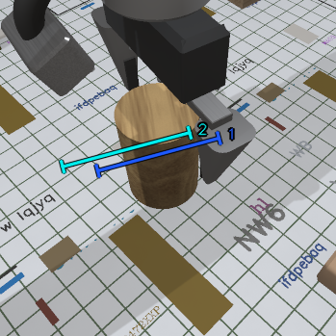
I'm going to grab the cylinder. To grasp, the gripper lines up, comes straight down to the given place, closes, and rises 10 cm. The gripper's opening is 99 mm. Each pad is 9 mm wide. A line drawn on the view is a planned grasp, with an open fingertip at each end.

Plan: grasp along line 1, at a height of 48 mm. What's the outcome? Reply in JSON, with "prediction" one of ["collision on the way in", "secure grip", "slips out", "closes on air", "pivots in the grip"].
{"prediction": "secure grip"}
